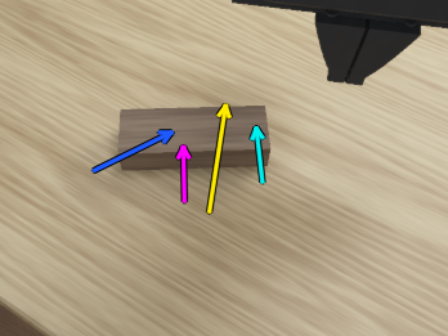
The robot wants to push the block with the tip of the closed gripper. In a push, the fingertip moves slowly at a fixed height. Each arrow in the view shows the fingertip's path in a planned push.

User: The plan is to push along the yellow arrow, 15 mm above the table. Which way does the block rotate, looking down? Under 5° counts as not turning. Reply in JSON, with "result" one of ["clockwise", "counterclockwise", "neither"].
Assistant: {"result": "counterclockwise"}
